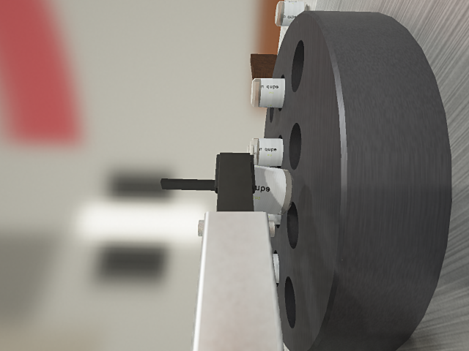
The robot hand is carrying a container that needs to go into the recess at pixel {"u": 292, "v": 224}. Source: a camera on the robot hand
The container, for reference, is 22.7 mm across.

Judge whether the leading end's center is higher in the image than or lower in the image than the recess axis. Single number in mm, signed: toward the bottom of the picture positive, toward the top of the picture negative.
-17.6

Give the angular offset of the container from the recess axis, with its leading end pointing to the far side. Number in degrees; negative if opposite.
8

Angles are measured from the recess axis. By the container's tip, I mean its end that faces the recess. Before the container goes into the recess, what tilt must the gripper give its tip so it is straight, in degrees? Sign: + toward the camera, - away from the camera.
+8°

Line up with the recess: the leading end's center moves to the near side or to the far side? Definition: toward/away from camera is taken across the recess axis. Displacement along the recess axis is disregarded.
far side

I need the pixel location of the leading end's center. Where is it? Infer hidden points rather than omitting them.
(286,192)

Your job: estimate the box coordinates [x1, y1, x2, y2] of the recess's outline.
[286, 201, 298, 248]

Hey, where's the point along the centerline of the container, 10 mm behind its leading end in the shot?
(267,190)

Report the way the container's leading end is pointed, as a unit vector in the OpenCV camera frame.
[0.98, 0.12, 0.13]

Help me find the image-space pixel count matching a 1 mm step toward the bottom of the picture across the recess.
1.6

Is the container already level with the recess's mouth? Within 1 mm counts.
no

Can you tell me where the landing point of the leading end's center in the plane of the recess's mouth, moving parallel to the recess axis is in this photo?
(308,193)

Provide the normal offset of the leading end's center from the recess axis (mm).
37.6
